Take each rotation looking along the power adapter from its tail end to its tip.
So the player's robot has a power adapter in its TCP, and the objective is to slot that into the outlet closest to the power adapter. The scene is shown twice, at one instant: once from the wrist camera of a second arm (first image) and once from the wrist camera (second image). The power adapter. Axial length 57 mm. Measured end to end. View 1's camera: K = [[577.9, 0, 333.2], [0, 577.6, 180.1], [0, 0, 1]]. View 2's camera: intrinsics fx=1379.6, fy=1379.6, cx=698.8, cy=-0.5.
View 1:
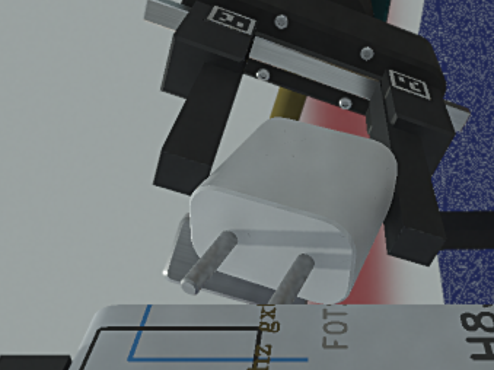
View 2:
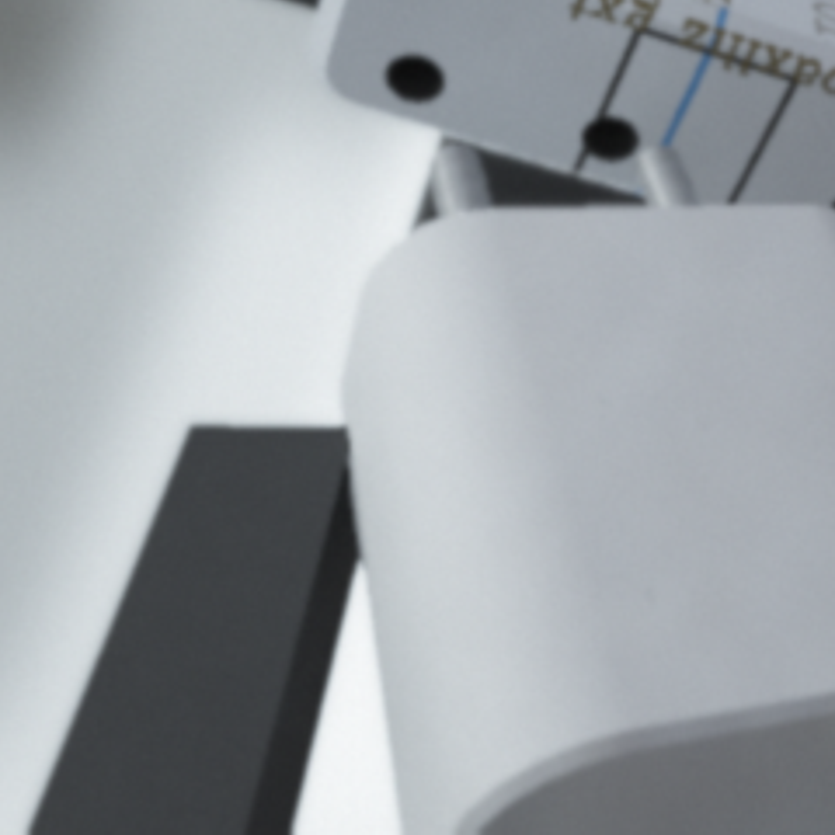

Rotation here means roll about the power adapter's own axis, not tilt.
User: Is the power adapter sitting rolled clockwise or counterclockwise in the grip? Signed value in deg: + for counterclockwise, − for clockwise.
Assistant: -17

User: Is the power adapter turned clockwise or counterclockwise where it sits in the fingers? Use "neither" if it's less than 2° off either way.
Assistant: Clockwise

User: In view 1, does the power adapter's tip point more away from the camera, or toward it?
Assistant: Toward
